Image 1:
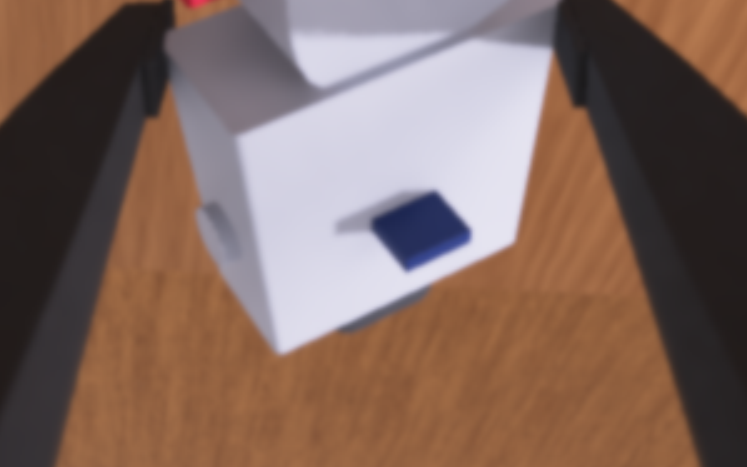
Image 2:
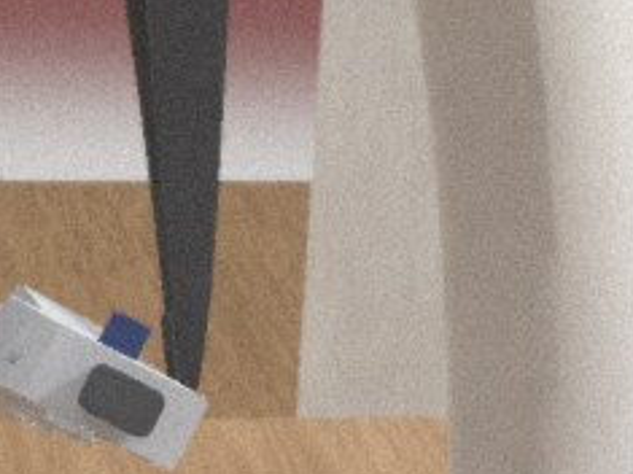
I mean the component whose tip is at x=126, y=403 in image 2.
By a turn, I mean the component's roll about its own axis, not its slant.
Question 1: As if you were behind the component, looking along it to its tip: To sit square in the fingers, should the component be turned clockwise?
yes
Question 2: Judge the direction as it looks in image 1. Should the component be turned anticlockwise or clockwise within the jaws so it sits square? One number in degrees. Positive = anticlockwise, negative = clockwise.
-30.1
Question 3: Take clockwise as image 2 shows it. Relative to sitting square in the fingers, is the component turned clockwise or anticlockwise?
clockwise
